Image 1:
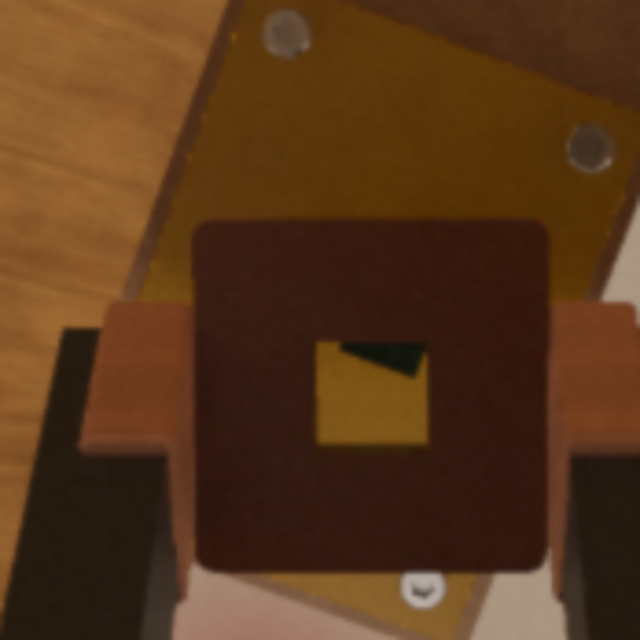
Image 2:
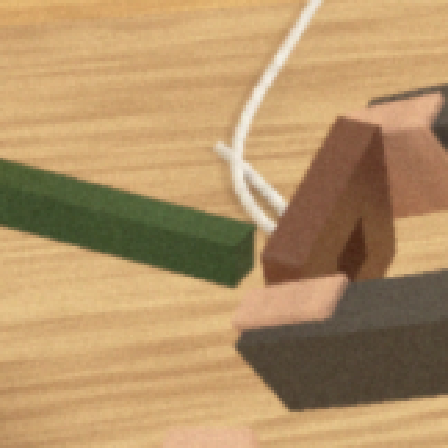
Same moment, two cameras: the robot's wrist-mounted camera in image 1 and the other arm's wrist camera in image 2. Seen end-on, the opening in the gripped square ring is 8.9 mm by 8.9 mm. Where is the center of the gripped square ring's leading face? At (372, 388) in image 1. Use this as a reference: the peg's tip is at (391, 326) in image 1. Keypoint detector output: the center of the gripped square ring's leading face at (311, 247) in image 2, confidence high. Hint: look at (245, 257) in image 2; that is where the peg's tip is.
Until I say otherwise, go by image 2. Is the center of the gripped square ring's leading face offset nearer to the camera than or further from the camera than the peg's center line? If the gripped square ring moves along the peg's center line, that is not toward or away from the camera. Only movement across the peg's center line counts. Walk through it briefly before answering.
Leading end at (311, 247), peg at (245, 257)
Gap along the axis ≈ 10.2 mm
Pushed straight on, it lands at (245, 230)
Its miss has a component of 6.2 px nearer to the camera
Scale that way ≈ 2.58 px/mm
Offset = 6.2 / 2.58 = 2.4 mm
=> Nearer

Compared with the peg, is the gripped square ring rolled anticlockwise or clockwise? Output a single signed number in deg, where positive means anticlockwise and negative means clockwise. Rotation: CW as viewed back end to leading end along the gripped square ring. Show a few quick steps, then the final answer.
Across its leading end, its midline runs from (271, 320) to (349, 178)
Matched to the peg, that would run from (269, 293) to (350, 205)
So it's rolled about 21° anticlockwise
=> 21

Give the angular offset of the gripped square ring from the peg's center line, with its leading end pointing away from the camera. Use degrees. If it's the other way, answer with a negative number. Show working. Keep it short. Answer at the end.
If it were straight, the gripped square ring would be seen about 70° from end-on
It's seen about 70° from end-on
Its back end leans 70 - 70 = 0°
=> 0

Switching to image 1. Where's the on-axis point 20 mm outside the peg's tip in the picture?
(389, 351)

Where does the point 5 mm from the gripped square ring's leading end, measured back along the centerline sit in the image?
(371, 396)

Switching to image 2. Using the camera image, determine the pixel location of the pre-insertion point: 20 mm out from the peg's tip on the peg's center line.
(373, 290)

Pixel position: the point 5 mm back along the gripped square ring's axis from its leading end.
(343, 256)

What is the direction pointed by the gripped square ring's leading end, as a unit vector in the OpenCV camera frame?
[-0.94, -0.27, 0.23]

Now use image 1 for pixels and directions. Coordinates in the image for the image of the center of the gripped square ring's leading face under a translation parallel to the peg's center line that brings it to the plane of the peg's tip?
(374, 374)

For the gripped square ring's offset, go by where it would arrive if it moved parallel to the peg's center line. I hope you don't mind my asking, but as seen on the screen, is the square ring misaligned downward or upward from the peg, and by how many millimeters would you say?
Downward, 4.1 mm

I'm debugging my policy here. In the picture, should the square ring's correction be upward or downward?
Upward
